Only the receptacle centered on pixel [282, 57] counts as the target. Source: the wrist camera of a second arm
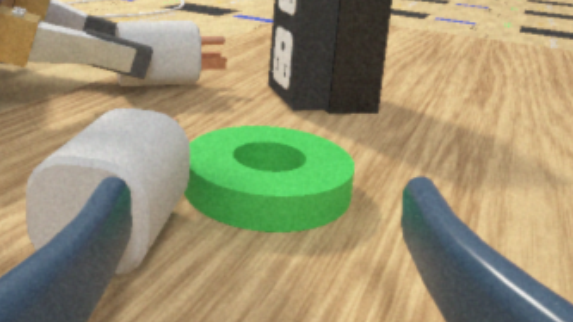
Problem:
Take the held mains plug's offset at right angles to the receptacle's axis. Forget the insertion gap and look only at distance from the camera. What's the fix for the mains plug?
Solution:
Move it toward the camera.
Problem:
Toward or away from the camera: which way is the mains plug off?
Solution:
Away from the camera
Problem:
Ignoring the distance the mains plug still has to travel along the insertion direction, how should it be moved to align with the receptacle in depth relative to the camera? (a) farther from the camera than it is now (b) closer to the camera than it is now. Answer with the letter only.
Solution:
b
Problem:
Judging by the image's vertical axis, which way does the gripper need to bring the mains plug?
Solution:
Down
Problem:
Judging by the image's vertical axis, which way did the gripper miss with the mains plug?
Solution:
Up
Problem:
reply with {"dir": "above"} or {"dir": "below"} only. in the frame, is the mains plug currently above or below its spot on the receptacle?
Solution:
{"dir": "above"}
